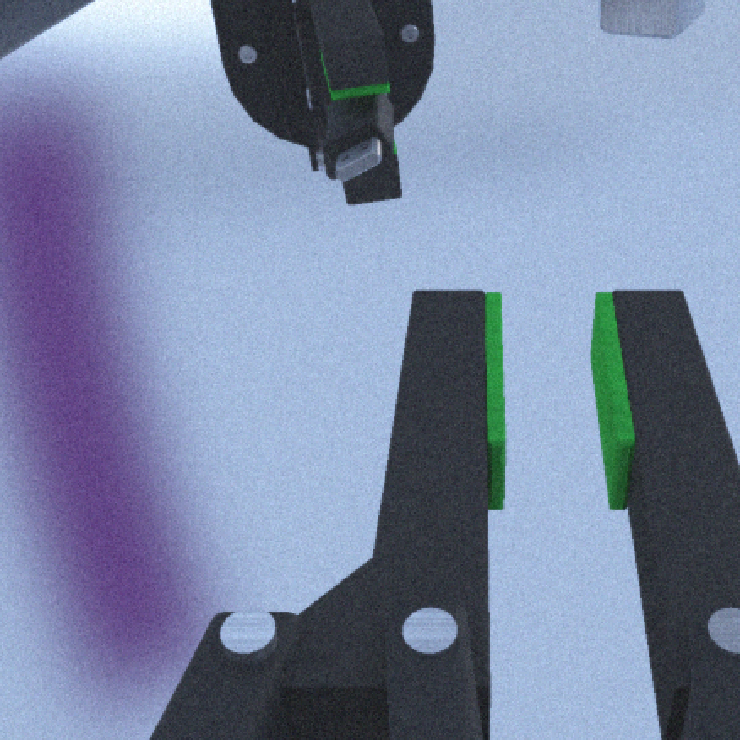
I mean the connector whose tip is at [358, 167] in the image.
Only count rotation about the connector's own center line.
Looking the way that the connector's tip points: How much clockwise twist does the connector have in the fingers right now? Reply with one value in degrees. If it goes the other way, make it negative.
23
